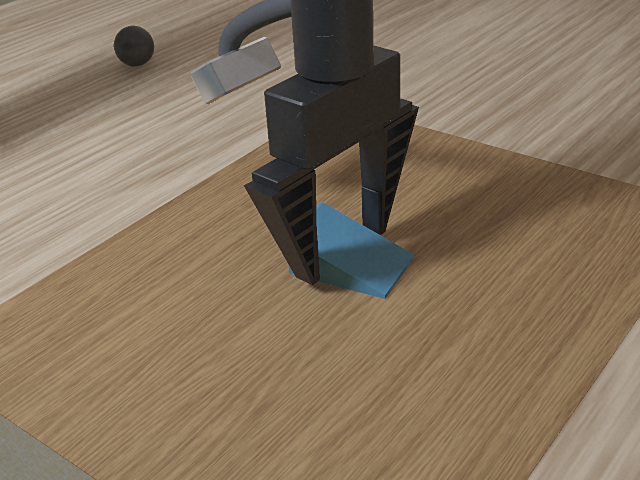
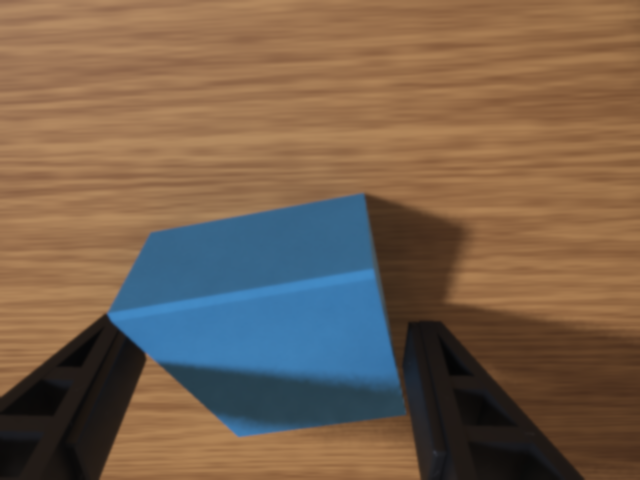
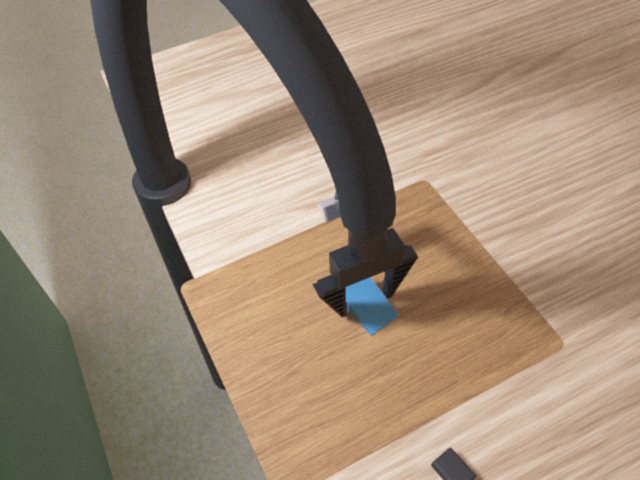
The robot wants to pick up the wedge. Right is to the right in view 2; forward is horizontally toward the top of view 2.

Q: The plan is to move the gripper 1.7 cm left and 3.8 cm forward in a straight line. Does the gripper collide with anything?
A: Yes.
